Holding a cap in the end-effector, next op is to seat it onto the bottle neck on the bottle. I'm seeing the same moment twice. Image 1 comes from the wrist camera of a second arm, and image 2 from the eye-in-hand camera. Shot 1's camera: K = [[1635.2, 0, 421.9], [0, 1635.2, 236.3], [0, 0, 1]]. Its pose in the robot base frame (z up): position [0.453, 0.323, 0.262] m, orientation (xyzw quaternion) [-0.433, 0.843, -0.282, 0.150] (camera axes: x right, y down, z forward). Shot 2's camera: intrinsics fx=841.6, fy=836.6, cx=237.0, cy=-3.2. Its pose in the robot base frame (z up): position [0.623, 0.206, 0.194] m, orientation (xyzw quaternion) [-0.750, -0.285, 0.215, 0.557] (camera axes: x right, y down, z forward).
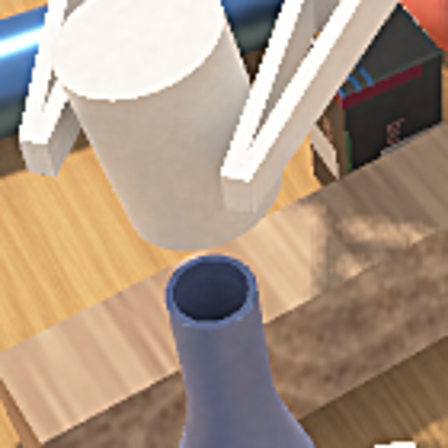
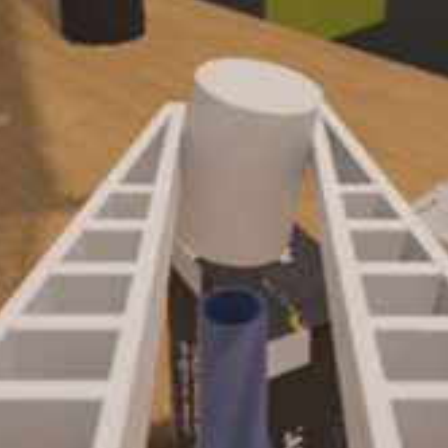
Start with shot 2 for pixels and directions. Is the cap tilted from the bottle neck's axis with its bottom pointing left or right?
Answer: Left
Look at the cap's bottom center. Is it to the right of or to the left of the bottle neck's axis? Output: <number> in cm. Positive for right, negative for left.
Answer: -0.03
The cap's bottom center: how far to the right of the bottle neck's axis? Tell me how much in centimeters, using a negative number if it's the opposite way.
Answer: -0.03
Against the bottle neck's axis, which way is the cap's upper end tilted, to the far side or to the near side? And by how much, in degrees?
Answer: Near side, 1°
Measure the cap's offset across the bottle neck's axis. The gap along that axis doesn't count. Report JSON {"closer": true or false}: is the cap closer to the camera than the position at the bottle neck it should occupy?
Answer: {"closer": true}
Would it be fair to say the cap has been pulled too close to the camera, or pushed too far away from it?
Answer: pulled
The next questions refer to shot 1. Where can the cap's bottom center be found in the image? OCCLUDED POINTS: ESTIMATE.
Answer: [205, 190]
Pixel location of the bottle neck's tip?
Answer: [210, 290]
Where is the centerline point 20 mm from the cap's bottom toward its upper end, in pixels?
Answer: [144, 52]
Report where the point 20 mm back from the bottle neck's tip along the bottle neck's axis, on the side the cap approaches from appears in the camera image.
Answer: [188, 175]
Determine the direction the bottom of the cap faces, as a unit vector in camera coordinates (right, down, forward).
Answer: [0.19, 0.63, 0.75]
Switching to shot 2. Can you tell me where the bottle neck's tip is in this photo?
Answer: [231, 307]
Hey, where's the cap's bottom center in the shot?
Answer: [229, 230]
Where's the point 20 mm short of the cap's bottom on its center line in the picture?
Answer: [256, 99]
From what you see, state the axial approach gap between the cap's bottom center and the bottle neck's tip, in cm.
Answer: 1.44 cm
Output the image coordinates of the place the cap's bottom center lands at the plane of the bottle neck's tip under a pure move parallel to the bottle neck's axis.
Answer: [230, 318]
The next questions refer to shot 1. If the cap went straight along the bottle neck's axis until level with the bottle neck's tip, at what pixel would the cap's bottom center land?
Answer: [219, 272]
